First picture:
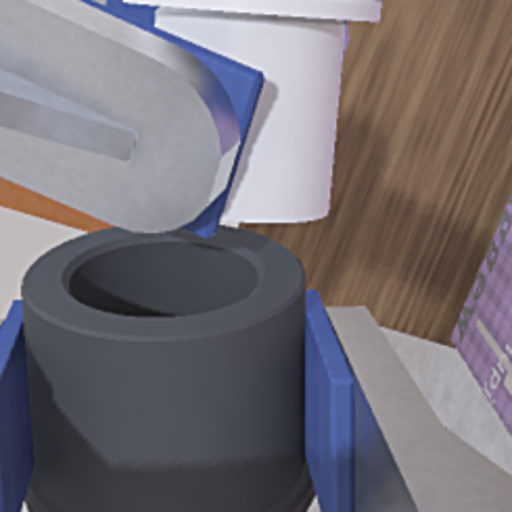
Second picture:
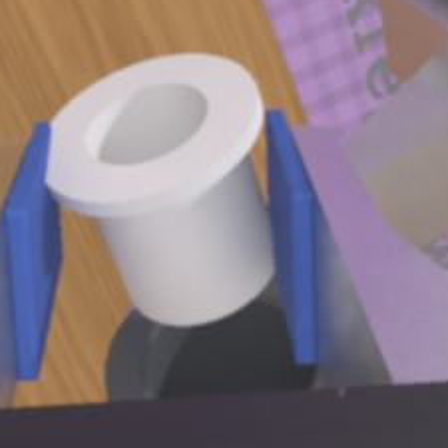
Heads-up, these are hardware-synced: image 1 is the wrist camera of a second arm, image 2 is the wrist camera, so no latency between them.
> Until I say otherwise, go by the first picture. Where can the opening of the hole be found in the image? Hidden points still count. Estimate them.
[163, 272]

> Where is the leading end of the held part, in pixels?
[235, 203]

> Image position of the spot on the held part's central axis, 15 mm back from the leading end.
[247, 58]

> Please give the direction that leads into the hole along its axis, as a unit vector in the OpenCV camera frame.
[0.02, 0.95, 0.31]

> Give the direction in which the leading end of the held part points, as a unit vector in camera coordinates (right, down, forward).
[-0.08, 0.99, 0.13]

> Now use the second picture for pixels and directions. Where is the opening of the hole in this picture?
[230, 356]

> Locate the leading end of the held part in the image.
[203, 263]

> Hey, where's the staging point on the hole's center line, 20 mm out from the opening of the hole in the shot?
[216, 227]

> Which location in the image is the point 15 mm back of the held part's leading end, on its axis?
[165, 168]

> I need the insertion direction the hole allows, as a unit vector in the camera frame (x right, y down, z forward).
[0.08, 0.87, 0.48]

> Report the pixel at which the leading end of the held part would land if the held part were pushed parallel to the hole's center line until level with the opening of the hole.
[208, 311]

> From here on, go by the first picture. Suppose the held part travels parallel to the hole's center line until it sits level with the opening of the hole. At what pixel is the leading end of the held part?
[236, 274]

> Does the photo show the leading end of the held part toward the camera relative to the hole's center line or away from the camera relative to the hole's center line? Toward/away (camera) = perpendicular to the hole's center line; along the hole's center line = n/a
toward

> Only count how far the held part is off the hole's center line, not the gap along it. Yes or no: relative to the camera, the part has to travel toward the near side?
No

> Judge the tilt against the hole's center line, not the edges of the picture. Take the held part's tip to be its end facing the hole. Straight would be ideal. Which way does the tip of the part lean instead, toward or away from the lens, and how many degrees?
Toward the lens, 10°

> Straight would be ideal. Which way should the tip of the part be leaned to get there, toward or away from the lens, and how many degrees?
Away from the lens, 10°

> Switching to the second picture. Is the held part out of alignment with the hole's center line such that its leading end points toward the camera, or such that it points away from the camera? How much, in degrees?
1° toward
